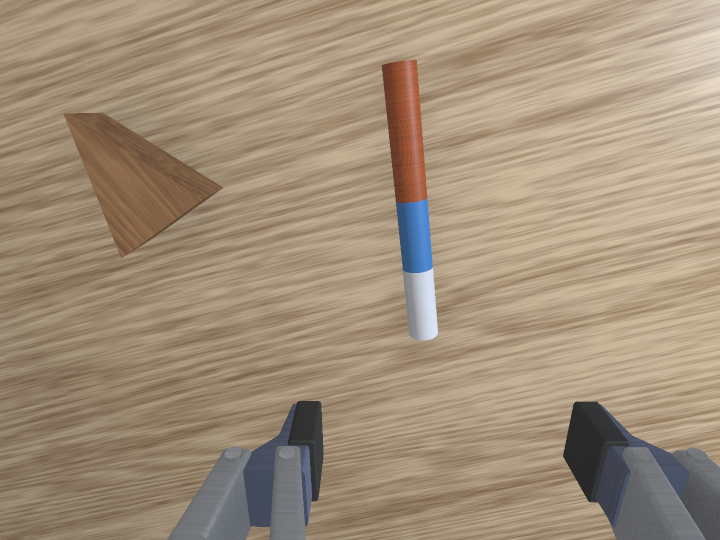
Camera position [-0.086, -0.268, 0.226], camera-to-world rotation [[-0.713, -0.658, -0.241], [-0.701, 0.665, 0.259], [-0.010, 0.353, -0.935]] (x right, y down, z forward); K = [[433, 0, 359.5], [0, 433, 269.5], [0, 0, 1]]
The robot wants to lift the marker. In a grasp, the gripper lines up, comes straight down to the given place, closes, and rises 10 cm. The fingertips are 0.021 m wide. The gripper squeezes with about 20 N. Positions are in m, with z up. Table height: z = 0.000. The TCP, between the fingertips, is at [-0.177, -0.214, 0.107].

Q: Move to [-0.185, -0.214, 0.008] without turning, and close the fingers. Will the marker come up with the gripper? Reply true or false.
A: true

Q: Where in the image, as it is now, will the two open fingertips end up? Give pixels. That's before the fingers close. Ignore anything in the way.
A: [348, 312] and [497, 312]

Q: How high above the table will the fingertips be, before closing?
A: 0.008 m
